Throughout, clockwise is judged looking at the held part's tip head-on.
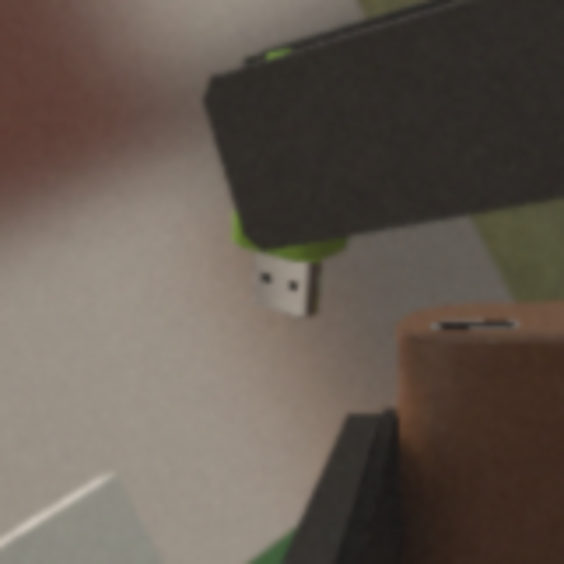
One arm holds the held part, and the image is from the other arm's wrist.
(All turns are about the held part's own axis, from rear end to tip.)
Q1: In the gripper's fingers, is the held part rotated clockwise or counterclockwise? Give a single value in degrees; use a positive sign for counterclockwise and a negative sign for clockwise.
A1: 24
